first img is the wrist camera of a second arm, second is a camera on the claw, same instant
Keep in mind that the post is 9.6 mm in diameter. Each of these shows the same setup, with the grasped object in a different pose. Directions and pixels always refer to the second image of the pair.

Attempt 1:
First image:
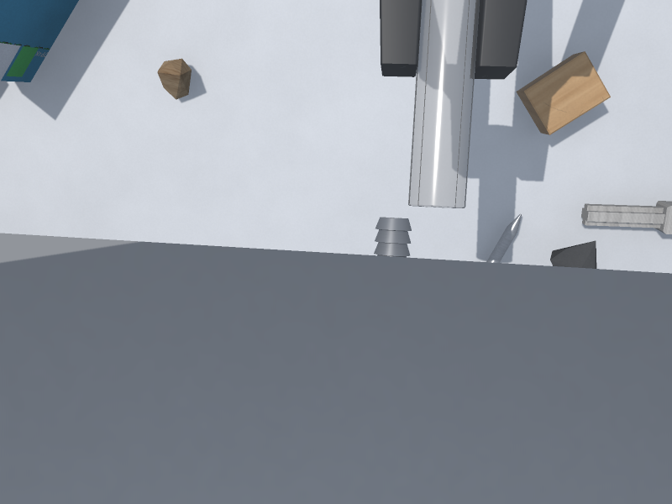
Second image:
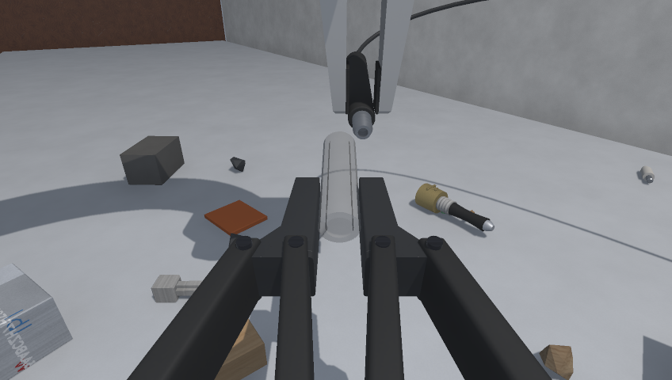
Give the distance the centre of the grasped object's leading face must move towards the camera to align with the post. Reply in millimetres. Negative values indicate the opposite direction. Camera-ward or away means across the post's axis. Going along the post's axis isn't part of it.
4.1
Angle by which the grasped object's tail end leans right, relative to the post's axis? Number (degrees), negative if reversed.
0
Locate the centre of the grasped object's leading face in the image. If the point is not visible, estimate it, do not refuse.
(339,145)

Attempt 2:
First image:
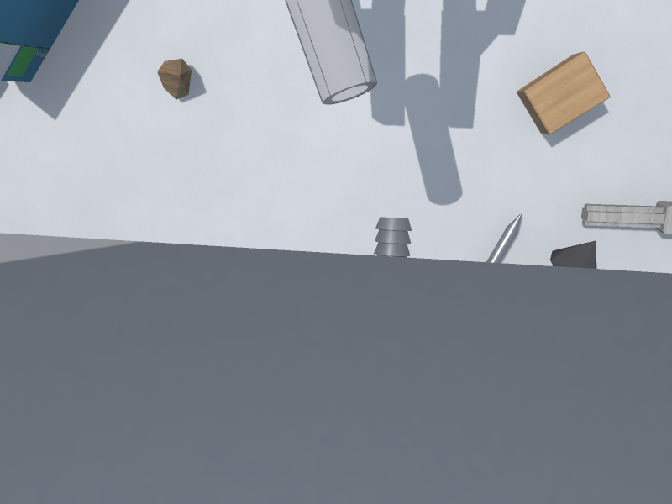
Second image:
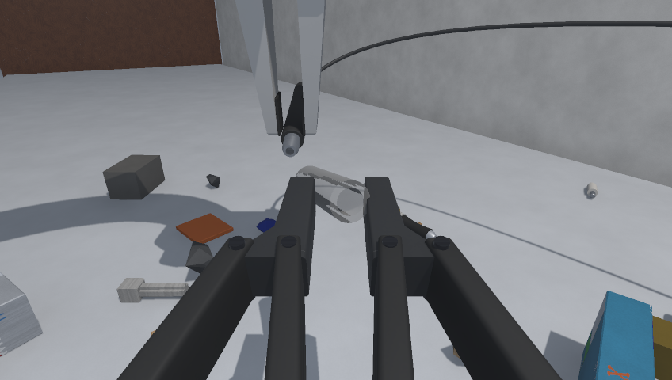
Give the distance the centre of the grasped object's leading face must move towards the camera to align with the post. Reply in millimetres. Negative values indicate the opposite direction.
-4.0
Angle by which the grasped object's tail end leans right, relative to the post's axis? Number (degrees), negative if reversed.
14
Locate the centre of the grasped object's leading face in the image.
(309,181)

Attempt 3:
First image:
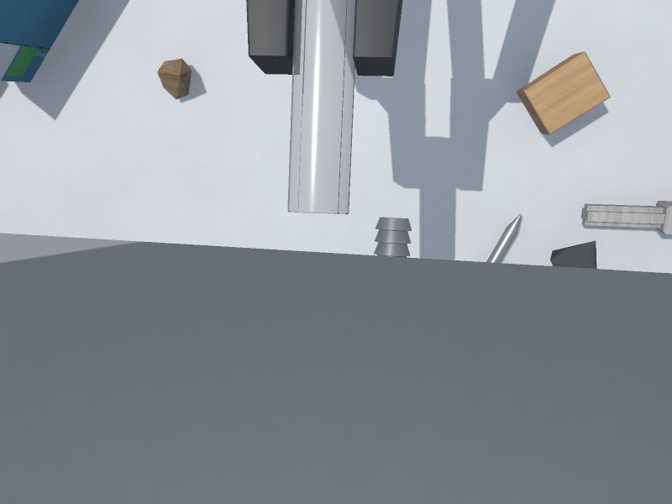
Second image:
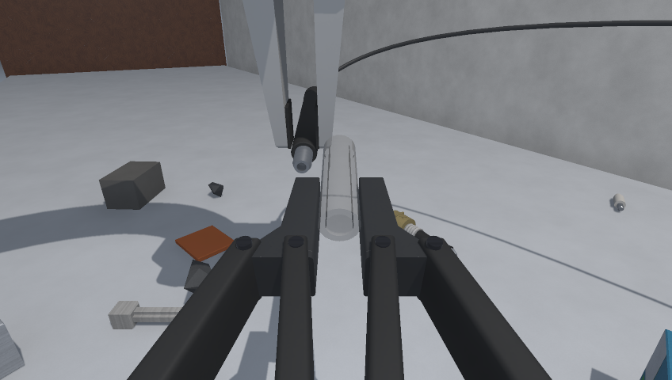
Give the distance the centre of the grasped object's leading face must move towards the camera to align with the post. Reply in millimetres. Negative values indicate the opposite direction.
-12.5
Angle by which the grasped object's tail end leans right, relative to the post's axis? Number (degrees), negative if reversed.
1
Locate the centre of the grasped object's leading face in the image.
(339,148)

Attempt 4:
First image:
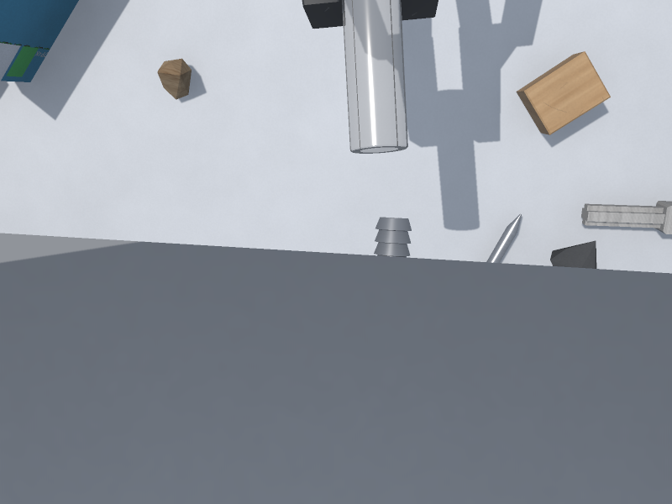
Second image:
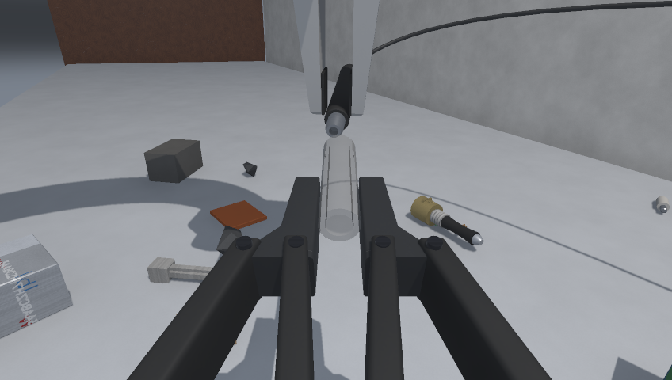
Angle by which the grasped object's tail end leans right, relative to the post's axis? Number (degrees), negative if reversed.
6
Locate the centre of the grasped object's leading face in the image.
(339,148)

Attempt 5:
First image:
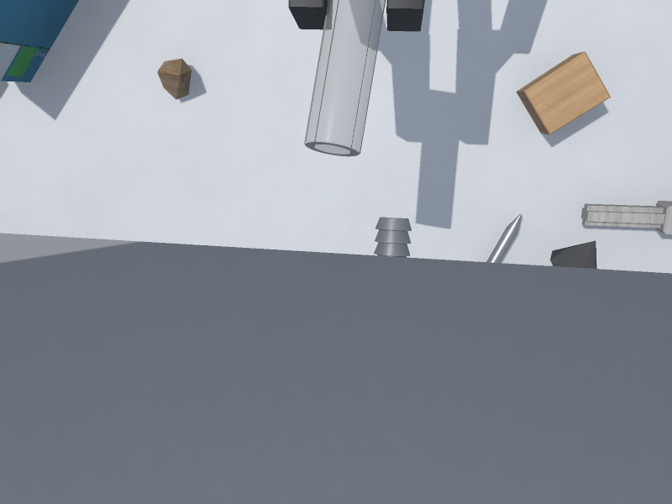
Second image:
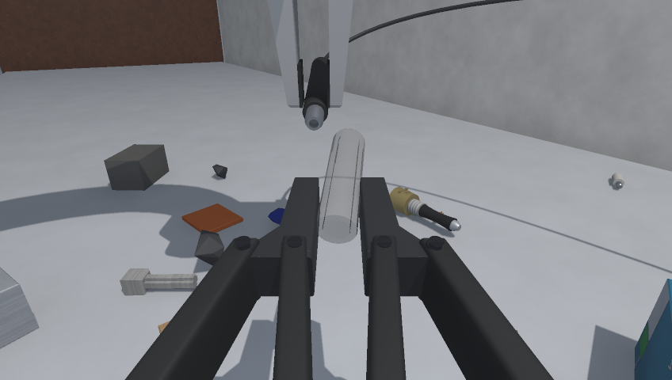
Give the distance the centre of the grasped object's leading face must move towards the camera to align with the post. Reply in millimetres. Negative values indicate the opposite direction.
0.3
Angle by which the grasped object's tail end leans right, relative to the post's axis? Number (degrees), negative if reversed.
-5
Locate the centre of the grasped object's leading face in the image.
(348,142)
